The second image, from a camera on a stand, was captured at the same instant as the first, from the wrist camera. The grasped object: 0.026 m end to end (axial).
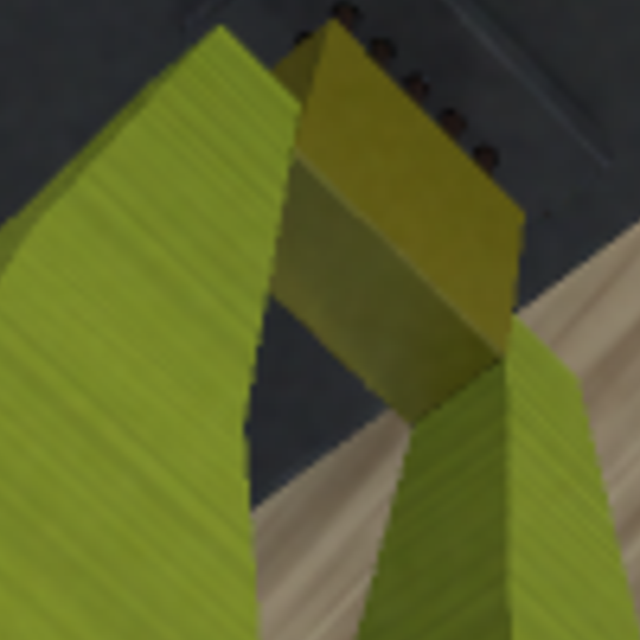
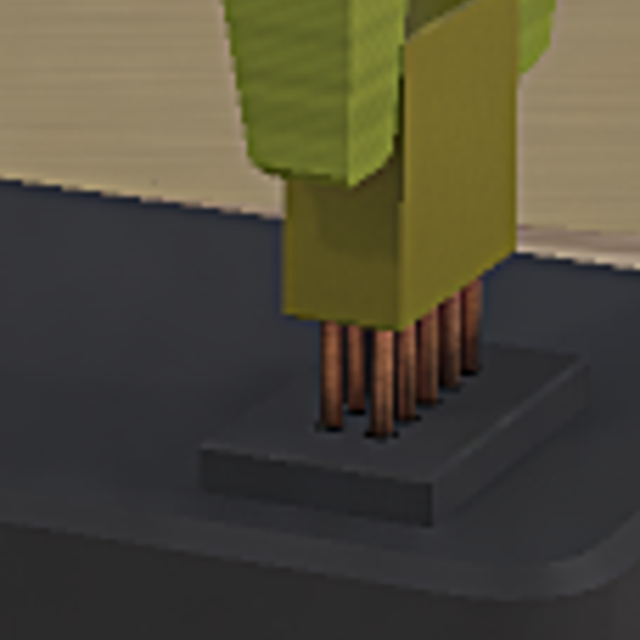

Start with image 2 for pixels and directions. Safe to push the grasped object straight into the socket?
Yes. It's lined up and straight, so guide it straight in.
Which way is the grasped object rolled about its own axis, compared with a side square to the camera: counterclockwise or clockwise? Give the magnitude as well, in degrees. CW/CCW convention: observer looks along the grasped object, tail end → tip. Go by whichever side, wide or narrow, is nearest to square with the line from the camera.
23 degrees clockwise
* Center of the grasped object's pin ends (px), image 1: (396, 102)
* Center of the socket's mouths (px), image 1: (396, 103)
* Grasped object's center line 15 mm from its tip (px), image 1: (373, 204)
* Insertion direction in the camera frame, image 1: [0.07, -0.47, 0.88]
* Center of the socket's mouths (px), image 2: (398, 397)
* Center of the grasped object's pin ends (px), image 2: (401, 395)
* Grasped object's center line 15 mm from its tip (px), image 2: (402, 170)
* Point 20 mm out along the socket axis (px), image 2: (400, 96)
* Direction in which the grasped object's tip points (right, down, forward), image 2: [-0.02, 0.92, 0.40]
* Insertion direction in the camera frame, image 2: [-0.02, 0.92, 0.40]
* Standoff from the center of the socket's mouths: 0 mm
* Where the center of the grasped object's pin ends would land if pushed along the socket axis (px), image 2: (401, 397)
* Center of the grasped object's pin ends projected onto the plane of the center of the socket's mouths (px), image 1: (397, 101)
